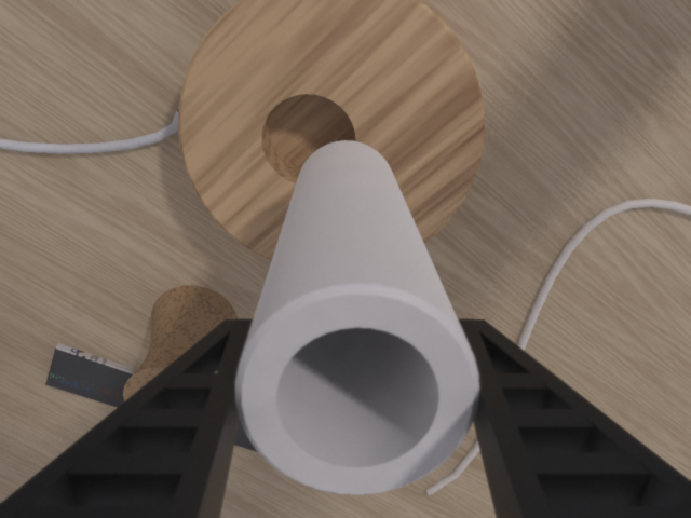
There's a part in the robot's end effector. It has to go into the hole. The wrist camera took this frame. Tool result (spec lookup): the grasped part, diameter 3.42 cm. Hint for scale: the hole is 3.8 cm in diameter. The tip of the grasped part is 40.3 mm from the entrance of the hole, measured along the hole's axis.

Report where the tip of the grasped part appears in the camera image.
(346, 190)

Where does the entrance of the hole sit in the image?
(308, 141)

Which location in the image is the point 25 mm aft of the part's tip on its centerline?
(347, 208)

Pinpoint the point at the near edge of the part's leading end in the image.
(351, 140)

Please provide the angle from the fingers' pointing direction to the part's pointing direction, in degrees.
9

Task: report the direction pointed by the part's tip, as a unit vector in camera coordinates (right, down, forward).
[-0.01, -0.34, 0.94]

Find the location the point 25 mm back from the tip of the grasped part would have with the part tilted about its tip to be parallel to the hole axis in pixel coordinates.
(346, 220)

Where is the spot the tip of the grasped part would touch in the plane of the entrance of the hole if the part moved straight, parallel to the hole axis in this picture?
(346, 153)

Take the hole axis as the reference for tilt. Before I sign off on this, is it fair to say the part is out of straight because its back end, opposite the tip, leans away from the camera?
No

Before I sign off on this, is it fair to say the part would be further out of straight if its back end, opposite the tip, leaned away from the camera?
No

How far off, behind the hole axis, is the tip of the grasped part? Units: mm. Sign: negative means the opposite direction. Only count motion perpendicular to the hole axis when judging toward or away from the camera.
3.4
